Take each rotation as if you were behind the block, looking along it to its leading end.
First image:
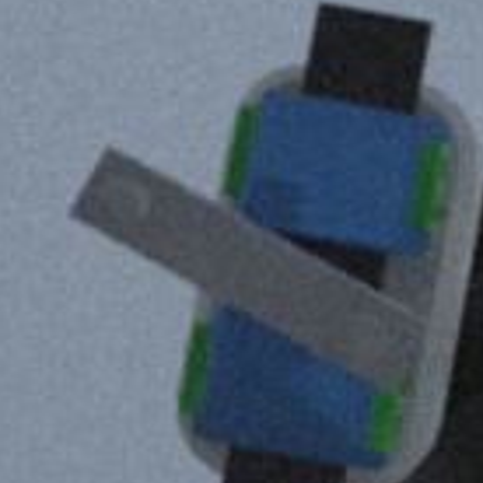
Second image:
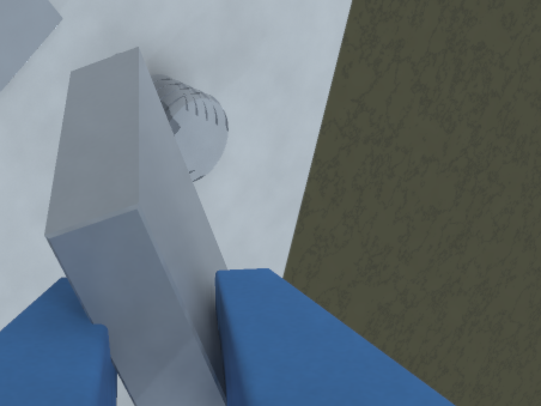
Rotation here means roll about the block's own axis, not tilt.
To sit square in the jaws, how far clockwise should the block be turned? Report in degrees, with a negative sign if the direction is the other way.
18
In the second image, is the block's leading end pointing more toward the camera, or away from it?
Away
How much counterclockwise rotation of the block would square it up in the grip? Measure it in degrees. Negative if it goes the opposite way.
-18
